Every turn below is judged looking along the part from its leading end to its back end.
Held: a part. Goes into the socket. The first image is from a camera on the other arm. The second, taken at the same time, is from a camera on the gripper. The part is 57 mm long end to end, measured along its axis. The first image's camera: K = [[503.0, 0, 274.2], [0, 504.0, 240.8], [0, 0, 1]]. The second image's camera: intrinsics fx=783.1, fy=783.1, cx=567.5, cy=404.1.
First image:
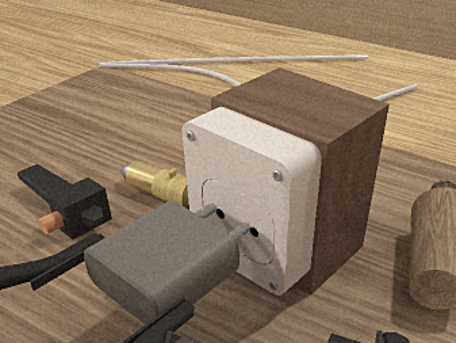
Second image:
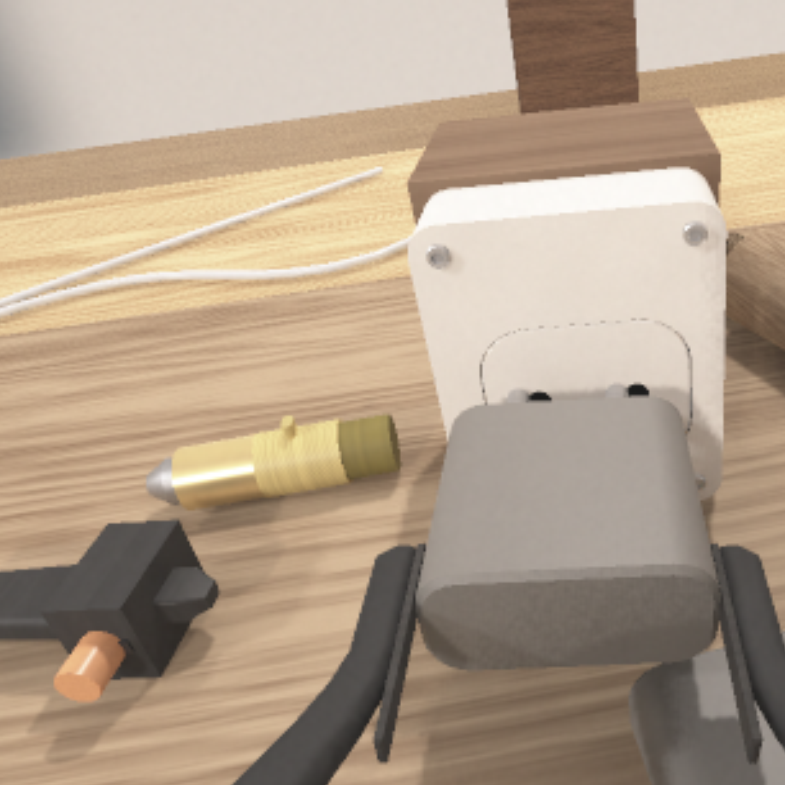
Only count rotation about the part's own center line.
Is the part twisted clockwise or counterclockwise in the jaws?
Clockwise
